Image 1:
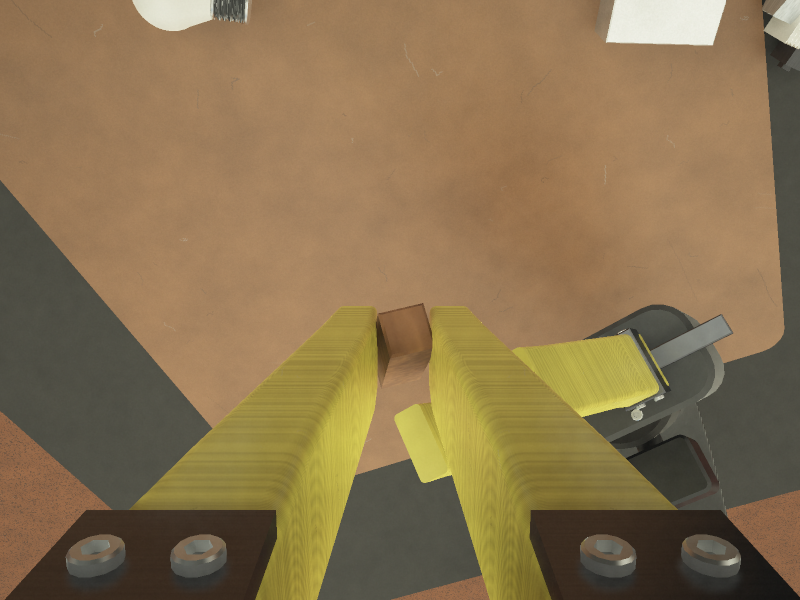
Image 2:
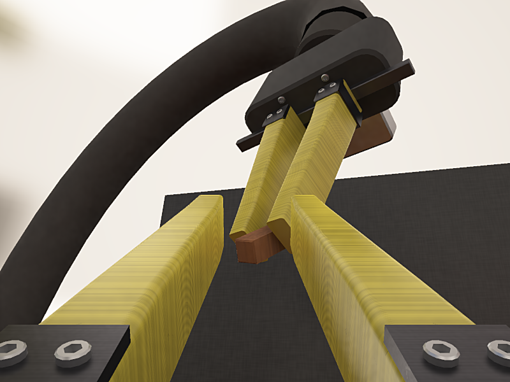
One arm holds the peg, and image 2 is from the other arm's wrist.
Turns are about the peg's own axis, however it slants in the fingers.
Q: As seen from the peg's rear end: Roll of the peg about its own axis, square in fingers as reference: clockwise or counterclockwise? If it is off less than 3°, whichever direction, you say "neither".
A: Counterclockwise
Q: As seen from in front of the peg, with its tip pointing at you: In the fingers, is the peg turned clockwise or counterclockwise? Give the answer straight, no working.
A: Clockwise
